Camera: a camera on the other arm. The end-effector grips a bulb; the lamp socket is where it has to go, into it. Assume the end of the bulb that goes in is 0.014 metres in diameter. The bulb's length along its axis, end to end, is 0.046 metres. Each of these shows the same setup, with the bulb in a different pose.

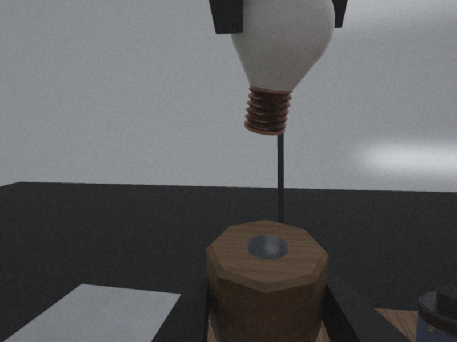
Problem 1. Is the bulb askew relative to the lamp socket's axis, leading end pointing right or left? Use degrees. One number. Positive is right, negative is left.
-8
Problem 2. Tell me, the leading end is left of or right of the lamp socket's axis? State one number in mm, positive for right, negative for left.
-2.2
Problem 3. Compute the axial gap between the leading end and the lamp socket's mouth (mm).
42.9

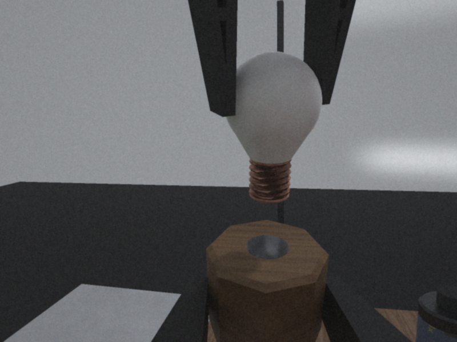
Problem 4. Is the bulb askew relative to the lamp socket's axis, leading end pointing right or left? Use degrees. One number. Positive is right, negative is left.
0
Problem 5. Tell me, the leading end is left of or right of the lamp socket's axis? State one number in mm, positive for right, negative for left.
0.0
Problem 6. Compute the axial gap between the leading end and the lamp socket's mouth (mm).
20.6

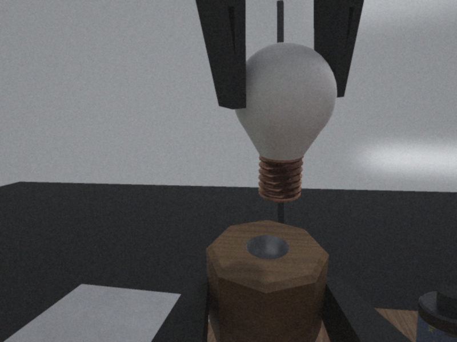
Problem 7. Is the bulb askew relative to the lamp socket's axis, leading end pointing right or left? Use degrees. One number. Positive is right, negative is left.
0
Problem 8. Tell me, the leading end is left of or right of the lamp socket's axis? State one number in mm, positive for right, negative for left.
+3.4
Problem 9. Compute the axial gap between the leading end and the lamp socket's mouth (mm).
23.4

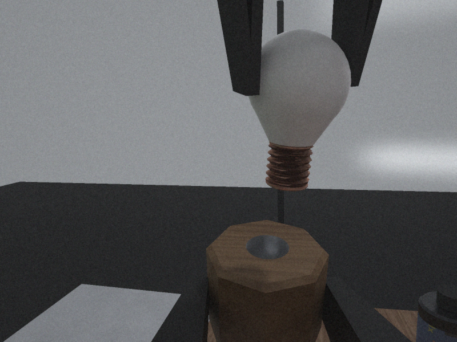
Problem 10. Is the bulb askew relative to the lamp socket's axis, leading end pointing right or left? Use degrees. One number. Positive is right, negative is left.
-3
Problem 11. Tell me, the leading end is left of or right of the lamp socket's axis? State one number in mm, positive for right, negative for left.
+5.5
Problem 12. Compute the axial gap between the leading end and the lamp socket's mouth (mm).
26.9
